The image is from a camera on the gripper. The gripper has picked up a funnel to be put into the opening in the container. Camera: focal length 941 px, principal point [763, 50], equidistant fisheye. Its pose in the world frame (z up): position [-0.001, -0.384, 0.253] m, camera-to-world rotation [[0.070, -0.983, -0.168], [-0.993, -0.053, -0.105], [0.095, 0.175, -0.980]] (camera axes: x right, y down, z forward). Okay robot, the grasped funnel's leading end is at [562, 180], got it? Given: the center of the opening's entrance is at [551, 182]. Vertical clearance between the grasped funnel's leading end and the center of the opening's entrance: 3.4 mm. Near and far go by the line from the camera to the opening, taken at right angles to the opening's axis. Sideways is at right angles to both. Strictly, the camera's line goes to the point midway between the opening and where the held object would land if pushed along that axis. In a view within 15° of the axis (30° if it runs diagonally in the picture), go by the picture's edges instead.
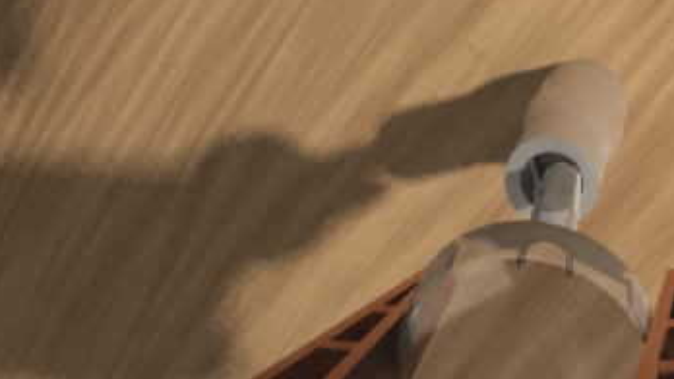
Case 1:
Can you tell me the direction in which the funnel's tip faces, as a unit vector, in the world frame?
[0.08, 0.03, -1.00]

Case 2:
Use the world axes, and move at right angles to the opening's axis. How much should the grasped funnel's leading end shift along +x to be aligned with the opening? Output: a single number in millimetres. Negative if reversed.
-2

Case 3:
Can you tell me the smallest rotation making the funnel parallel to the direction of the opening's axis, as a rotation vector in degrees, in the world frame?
[-2, 4, 0]

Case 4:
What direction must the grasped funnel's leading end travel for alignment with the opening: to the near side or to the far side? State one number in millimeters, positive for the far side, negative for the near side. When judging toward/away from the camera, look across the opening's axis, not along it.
+3

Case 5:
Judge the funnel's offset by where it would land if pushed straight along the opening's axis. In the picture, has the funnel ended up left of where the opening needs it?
No

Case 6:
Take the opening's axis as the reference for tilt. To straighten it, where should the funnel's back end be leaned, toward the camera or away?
It should be leaned toward the camera.

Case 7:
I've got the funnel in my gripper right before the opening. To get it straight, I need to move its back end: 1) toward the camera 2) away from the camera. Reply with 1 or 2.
1

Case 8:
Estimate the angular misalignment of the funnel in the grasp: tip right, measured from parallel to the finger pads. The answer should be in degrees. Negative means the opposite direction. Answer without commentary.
-7

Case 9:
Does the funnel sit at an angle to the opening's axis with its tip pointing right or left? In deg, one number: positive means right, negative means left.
-3

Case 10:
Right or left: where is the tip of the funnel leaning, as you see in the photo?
left

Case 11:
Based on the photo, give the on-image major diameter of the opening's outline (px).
64 px

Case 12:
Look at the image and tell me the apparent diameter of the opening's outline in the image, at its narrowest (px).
59 px

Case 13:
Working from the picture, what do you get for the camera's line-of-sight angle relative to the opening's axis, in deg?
20°

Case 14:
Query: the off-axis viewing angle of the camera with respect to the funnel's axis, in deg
23°

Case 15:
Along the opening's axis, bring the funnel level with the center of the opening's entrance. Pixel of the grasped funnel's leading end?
[564, 174]

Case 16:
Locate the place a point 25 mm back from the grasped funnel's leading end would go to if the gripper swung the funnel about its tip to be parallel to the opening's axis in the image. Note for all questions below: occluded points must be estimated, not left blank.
[546, 224]
